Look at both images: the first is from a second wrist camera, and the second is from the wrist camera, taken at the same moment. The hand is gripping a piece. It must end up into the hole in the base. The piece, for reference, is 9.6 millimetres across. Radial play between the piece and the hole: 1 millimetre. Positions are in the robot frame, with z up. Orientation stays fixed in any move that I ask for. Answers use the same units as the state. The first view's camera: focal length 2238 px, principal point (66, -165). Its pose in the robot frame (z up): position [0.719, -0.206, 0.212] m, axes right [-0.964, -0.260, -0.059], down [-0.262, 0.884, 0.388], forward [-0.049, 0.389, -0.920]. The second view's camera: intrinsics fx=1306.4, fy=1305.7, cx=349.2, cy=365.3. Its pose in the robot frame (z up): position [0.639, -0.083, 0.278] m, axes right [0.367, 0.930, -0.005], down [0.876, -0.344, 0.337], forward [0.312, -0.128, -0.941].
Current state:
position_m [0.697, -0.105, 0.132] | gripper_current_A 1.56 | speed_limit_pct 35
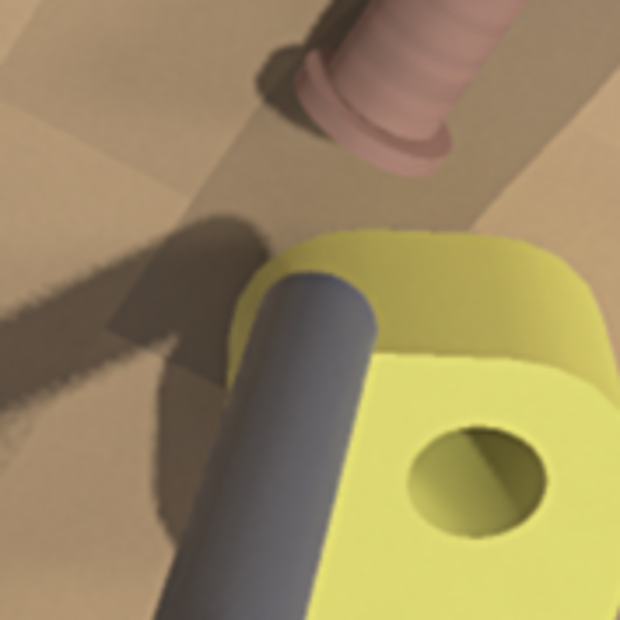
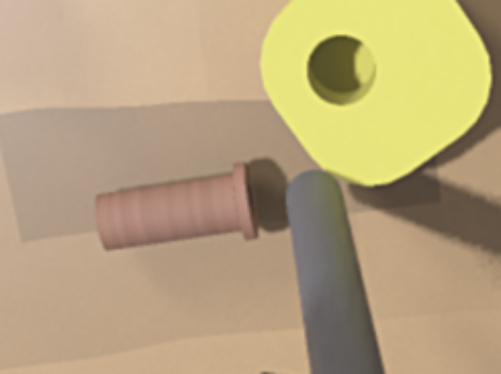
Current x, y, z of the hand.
[0.697, -0.105, 0.132]
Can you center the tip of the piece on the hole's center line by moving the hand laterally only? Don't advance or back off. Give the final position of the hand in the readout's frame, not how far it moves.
[0.679, -0.093, 0.132]
